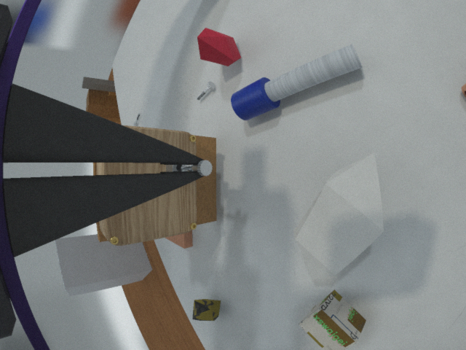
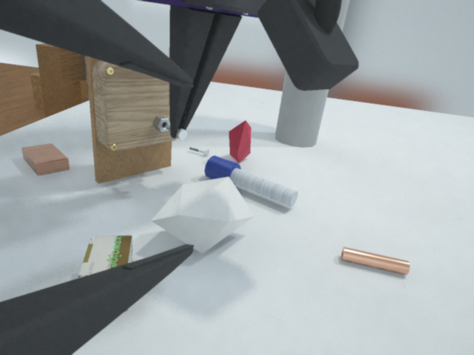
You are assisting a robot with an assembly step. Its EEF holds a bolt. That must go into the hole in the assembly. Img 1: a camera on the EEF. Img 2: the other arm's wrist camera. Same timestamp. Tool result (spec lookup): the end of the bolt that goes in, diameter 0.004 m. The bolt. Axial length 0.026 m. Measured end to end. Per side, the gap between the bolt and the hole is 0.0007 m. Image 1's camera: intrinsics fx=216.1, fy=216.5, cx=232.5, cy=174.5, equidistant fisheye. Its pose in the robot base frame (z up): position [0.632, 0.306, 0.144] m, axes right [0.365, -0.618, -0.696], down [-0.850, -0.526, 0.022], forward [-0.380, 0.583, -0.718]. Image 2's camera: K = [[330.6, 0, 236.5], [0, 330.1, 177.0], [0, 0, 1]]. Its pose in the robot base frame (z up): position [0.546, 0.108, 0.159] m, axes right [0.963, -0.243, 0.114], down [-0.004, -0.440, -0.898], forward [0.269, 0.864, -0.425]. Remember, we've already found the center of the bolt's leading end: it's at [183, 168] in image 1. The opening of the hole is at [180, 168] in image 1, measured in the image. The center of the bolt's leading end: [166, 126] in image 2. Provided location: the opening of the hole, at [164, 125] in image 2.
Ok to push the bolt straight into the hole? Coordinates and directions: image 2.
Yes. It's lined up and straight, so push it straight in.
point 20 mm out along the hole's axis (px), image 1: [196, 168]
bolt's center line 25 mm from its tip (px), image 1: [205, 168]
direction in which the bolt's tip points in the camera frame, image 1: [-0.72, -0.03, 0.70]
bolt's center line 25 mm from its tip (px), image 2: [182, 134]
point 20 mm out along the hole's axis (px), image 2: [177, 131]
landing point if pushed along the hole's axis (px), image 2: [164, 125]
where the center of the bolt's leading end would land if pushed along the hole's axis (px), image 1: [180, 168]
